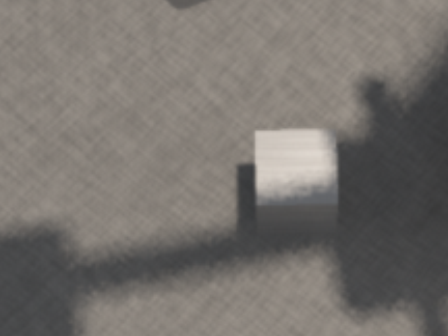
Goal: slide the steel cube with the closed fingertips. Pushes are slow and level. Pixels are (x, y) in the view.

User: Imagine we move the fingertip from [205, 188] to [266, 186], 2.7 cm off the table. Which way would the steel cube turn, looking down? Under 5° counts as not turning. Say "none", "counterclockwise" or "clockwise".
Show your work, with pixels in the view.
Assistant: In the view, it goes mostly right.
The center of mass is at [296, 182]. Projected to the push's height, it's at [296, 171].
The push's line passes below the center of mass.
Pushing right, below the center of mass, turns it counterclockwise.
Answer: counterclockwise
